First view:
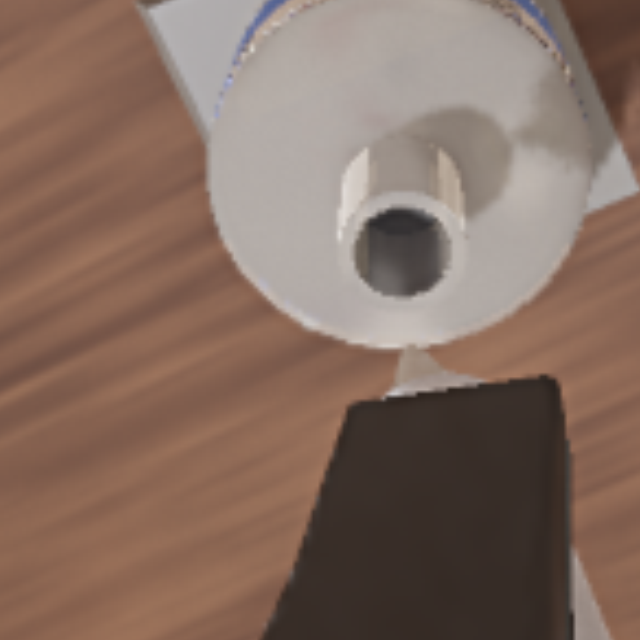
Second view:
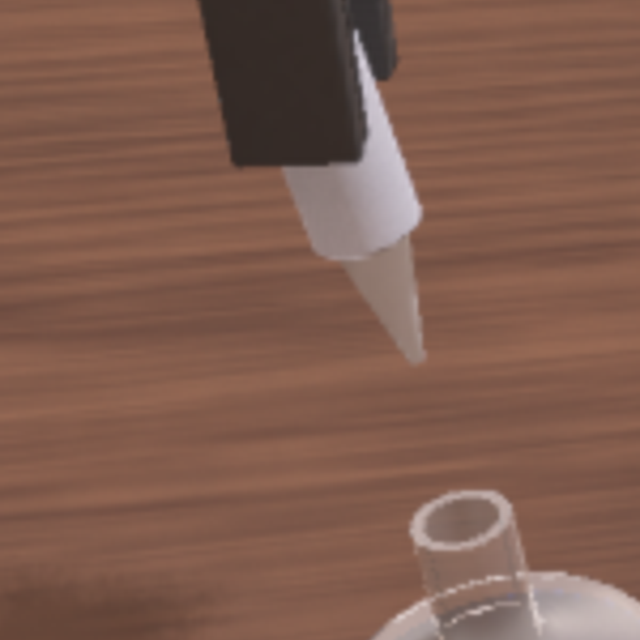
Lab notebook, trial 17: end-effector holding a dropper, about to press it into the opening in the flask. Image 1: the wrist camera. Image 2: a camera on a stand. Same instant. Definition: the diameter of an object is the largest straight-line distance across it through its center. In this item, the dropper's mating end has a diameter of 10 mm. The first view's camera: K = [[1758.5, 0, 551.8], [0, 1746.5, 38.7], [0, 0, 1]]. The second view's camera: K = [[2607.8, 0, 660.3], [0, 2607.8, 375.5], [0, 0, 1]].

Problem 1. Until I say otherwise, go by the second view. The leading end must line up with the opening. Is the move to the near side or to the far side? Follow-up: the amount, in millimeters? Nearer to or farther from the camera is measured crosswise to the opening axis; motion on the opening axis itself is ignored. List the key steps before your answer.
The second view: leading end at (416, 360), opening at (461, 519)
The first view: leading end at (412, 354), opening at (402, 252)
Let g be the gap along the axis, d the offset away from the second view's camera, and s the offset to the right in the second view
s ≈ -0.5 mm
In the second view it looks 21.1 mm out along the axis: 0.83 g + 0.55 d = 21.1
In the first view it looks 9.4 mm out along the axis: 0.36 g + 0.84 d + 0.41 s = 9.4
Solving: g = 24.9 mm, d = 0.8 mm
=> 0.8 mm to the near side
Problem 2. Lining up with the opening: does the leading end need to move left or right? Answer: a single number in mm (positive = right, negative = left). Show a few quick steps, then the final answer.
Leading end at (416, 360), opening at (461, 519)
Gap along the axis ≈ 24.8 mm
Pushed straight in, it lands at (456, 518)
Its miss has a component of 4.0 px left
Scale that way ≈ 7.59 px/mm
Offset = 4.0 / 7.59 = 0.5 mm
=> 0.5
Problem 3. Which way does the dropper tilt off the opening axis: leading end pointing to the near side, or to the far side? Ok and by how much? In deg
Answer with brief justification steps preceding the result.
If it were straight, the dropper would be seen about 60° from end-on
It's seen about 63° from end-on
Its tail end leans 63 - 60 = 3° to the far side, so its leading end points to the near side
=> 3 degrees to the near side
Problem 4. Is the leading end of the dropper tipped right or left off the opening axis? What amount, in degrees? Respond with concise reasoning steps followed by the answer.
Leading end at (416, 360)
20 mm back along its center line: (365, 225)
If it were straight, that would be at (382, 223)
The difference has a component of 16.6 px left
At about 8.13 px/mm, that's 16.6 / 8.13 = 2.0 mm
Its tail end leans asin(2.0 / 20) = 6° that way, so its leading end points right
=> 6 degrees right
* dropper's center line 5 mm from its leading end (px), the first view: (418, 376)
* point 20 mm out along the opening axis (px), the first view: (403, 329)
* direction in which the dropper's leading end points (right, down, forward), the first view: [-0.20, -0.24, 0.95]
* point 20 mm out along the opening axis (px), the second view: (429, 393)
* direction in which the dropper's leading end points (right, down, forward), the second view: [0.27, 0.83, 0.49]
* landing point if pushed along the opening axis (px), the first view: (409, 255)
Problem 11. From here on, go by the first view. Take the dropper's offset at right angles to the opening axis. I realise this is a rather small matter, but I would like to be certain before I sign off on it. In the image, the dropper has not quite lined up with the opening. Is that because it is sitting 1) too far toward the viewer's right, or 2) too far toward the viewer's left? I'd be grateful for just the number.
1
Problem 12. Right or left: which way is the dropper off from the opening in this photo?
It's off to the right.
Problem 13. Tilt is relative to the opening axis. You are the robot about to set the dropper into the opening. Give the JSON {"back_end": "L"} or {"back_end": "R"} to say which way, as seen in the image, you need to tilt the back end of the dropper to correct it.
{"back_end": "L"}
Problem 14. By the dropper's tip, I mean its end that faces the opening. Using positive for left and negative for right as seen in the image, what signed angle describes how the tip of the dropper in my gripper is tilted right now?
6°
